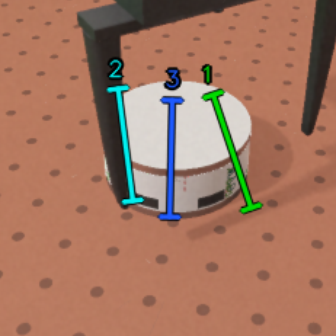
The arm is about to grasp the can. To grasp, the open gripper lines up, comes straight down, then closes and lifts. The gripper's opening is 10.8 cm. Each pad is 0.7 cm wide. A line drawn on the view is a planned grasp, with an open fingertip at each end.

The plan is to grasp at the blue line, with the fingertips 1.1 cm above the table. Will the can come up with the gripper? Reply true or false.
true
